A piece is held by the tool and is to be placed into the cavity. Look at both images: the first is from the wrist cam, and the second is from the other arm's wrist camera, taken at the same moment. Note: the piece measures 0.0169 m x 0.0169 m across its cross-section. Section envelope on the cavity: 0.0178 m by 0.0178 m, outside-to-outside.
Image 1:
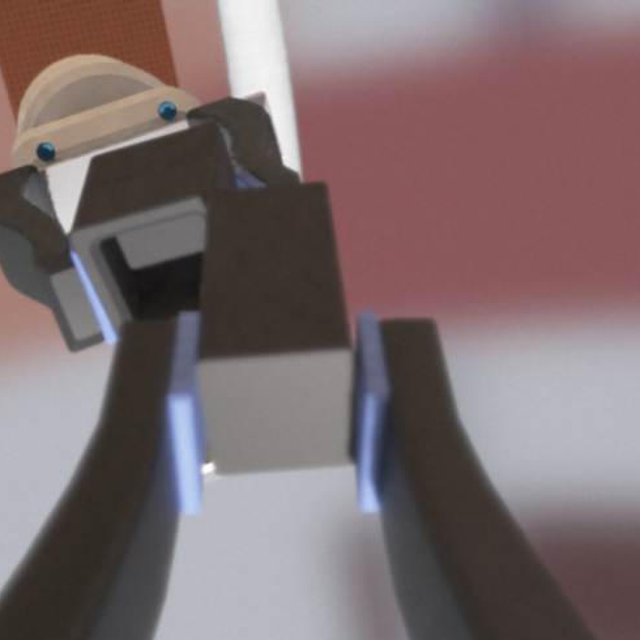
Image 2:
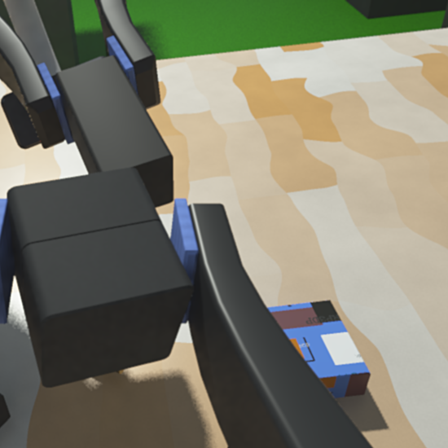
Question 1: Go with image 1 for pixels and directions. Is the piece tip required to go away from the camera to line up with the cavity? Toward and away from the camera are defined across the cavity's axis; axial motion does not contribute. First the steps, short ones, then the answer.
Image 1: tip at (272, 238), cavity at (167, 276)
Image 2: tip at (139, 190), cavity at (71, 219)
Let g be the gap along the axis, d the offset away from image 1's camera, and s the offset to the right in image 1
s ≈ 16.0 mm
In image 1 it looks -7.2 mm out along the axis: 0.53 g + 0.84 d - 0.09 s = -7.2
In image 2 it looks 1.2 mm out along the axis: 0.78 g + 0.62 d + 0.05 s = 1.2
Solving: g = 12.0 mm, d = -14.4 mm
Answer: Yes
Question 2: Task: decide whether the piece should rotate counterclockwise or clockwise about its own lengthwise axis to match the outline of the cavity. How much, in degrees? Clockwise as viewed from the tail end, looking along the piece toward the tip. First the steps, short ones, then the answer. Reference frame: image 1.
Across its tip, its midline runs from (214, 243) to (330, 234)
Matched to the cavity, that would run from (216, 253) to (328, 223)
So it's rolled about 11° clockwise
Answer: 11° counterclockwise
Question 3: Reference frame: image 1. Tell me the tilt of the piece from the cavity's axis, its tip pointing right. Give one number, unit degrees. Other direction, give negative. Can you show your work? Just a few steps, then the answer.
Tip at (272, 238)
30 mm back along its center line: (278, 364)
If it were straight, that would be at (281, 364)
The difference has a component of 3.7 px left
At about 8.38 px/mm, that's 3.7 / 8.38 = 0.4 mm
Its tail end leans asin(0.4 / 30) = 1° that way, so its tip points right
Answer: +1
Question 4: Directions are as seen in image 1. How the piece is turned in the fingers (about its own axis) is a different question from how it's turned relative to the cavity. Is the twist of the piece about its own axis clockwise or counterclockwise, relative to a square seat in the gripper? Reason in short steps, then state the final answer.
Across its tip, its midline runs from (214, 243) to (330, 234)
Square in the fingers, that would run from (213, 239) to (330, 237)
So it's rolled about 4° counterclockwise
Answer: Counterclockwise
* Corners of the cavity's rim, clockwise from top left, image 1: (95, 245), (200, 216), (235, 306), (136, 332)
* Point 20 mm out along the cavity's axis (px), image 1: (159, 349)
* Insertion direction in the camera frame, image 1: [-0.05, -0.62, 0.78]
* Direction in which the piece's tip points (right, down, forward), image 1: [-0.04, -0.62, 0.78]
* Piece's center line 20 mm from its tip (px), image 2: (112, 134)
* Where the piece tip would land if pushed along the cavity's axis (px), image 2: (158, 229)
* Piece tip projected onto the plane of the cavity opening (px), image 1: (269, 199)
